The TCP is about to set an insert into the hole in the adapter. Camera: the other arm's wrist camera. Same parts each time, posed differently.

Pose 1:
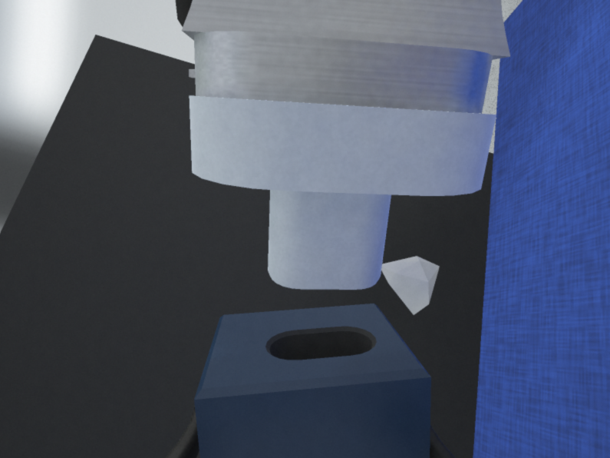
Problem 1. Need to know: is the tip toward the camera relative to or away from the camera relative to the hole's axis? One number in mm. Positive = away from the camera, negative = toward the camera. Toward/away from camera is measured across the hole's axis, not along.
-6

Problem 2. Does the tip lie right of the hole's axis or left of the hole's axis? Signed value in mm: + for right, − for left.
1

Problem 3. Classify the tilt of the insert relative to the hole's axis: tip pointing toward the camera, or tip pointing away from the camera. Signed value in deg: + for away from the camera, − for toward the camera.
8.1

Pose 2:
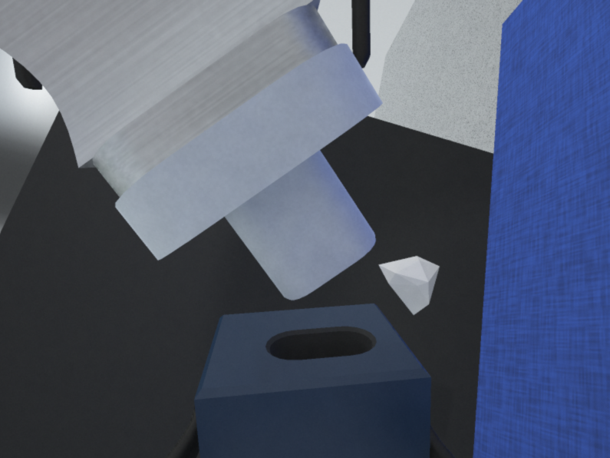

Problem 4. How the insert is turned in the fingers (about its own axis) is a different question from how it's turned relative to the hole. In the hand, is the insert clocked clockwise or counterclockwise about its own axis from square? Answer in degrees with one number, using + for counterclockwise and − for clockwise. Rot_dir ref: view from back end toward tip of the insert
11.7

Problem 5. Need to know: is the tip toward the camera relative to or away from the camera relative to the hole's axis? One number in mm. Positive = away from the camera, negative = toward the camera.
-4

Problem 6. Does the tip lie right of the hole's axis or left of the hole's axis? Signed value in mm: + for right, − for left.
3

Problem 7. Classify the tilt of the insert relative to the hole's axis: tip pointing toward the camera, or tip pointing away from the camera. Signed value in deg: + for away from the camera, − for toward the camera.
3.9

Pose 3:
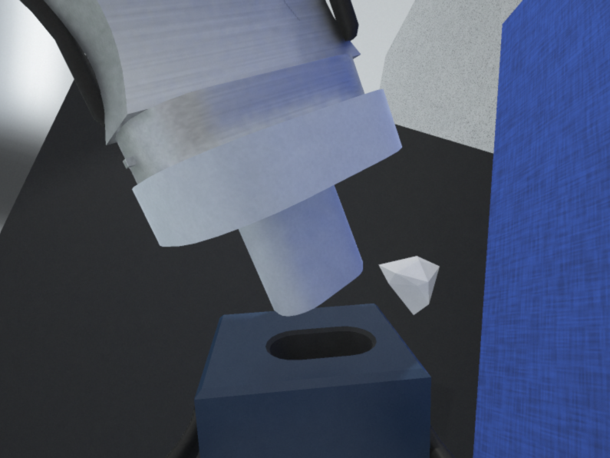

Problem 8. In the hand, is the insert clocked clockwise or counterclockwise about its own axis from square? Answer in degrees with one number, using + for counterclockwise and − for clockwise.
24.0

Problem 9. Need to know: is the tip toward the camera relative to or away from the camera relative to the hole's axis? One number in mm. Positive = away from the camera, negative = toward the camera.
-3

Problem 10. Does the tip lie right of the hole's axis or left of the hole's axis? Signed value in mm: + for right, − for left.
1

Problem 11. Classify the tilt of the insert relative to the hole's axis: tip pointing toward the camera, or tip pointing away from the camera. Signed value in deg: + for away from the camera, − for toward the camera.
3.1

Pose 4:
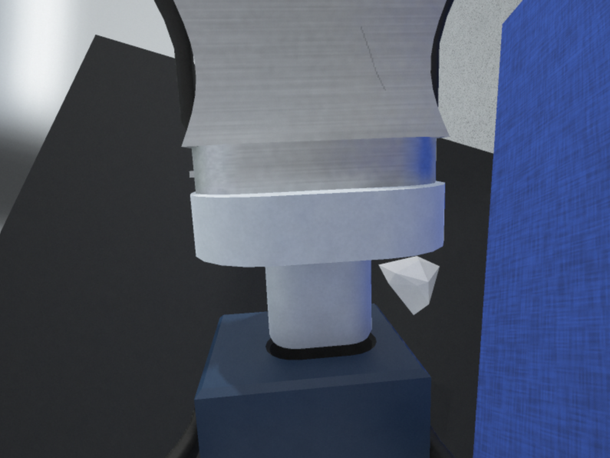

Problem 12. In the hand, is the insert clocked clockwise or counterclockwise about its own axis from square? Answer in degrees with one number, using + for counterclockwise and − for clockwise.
0.0

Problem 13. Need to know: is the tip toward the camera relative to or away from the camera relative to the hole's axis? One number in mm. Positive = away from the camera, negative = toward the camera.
0

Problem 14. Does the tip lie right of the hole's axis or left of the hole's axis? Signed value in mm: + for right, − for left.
0

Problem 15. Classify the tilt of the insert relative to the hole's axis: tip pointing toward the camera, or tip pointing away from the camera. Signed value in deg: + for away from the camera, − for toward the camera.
0.0

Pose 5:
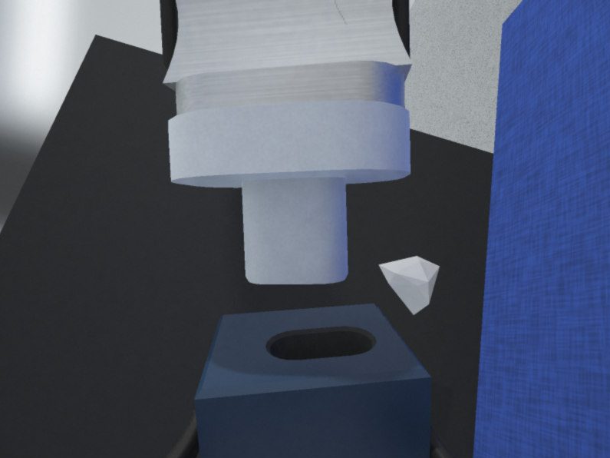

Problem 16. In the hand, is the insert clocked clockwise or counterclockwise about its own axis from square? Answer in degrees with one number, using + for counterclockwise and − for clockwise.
-12.3

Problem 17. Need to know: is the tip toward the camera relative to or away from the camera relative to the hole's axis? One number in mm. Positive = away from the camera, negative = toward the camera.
2

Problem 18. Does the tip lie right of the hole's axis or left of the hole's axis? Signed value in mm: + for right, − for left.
-6

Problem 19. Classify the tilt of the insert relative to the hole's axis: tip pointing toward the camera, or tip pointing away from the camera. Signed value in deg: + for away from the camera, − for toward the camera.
-7.1
